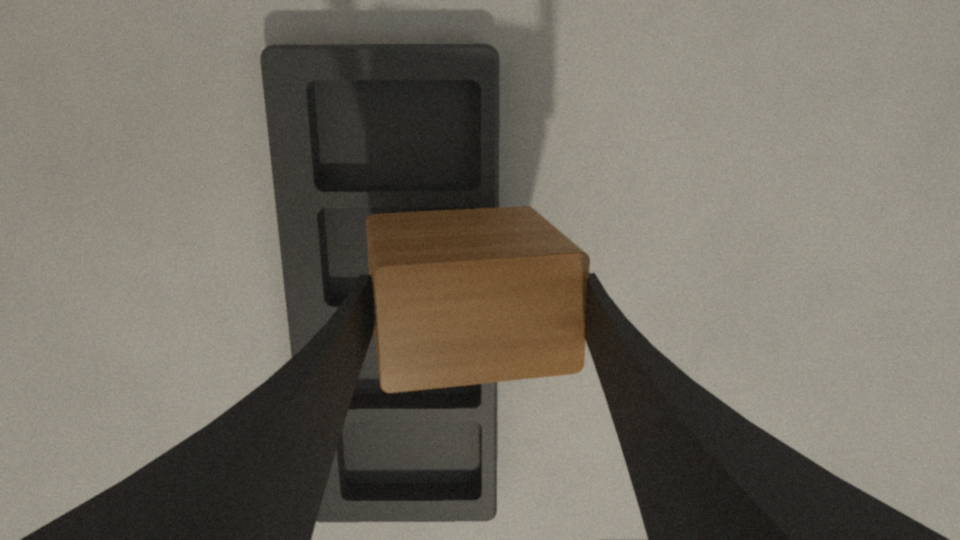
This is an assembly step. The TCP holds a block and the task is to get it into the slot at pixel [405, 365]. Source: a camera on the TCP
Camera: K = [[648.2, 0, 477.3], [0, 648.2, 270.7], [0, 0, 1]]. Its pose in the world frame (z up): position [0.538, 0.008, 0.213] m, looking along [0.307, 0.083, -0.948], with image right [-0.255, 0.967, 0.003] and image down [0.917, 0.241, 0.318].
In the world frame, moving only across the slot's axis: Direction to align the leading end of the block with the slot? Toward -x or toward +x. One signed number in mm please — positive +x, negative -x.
44.1
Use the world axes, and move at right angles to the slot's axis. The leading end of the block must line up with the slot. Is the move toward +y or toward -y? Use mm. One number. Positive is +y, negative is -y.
-6.0
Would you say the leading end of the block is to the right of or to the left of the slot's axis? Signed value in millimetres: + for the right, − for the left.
8.9
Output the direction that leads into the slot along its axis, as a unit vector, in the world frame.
[0.00, 0.00, -1.00]
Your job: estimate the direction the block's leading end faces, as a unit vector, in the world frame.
[0.04, -0.19, -0.98]
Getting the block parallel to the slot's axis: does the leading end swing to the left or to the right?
Right
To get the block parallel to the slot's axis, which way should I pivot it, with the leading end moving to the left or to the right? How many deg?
Right, 11 degrees
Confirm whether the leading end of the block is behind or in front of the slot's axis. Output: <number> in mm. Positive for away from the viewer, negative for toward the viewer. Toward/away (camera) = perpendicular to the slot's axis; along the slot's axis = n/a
-43.6
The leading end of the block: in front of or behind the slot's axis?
In front
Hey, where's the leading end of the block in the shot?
(453, 261)
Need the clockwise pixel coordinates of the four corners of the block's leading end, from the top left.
(365, 214), (535, 205), (532, 304), (371, 317)
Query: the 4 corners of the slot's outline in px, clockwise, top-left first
(325, 321), (481, 320), (481, 408), (333, 409)
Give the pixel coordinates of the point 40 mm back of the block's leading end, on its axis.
(479, 311)
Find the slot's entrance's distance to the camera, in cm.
22.3 cm
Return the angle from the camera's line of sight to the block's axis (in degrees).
20 degrees
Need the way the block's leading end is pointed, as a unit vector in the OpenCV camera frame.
[-0.20, -0.32, 0.93]
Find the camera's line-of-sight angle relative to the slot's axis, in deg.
27 degrees
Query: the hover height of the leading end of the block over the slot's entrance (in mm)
12.3 mm
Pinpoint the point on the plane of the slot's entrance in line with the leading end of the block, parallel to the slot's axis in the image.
(454, 249)
